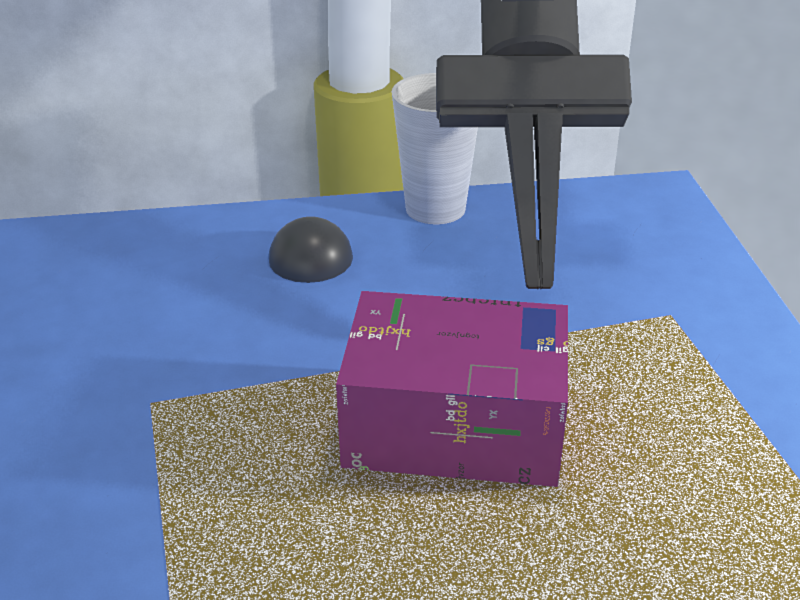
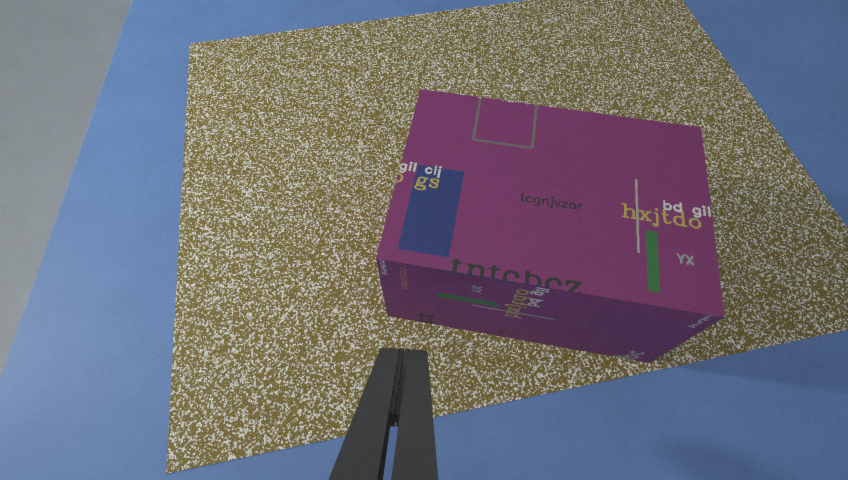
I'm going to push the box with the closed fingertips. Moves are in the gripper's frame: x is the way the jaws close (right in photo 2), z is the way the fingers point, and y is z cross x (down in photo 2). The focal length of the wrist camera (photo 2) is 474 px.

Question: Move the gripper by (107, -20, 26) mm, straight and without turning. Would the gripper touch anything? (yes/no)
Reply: yes

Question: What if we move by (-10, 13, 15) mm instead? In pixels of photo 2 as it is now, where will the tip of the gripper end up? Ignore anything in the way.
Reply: (381, 355)

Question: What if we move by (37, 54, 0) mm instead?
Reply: (489, 465)

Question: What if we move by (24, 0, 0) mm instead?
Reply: (468, 358)

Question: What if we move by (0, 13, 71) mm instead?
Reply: (415, 288)
